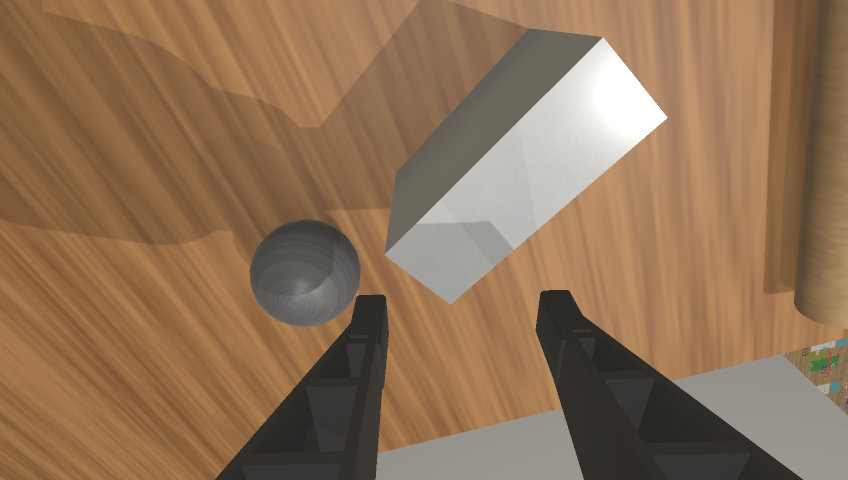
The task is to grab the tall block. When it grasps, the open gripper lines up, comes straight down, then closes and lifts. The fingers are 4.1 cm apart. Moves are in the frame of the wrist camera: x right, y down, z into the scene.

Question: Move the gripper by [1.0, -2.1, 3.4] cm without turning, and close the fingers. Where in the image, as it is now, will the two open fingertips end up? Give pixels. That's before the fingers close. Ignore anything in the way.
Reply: [425, 238] and [540, 235]

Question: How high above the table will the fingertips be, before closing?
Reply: 2.8 cm

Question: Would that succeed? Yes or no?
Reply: No
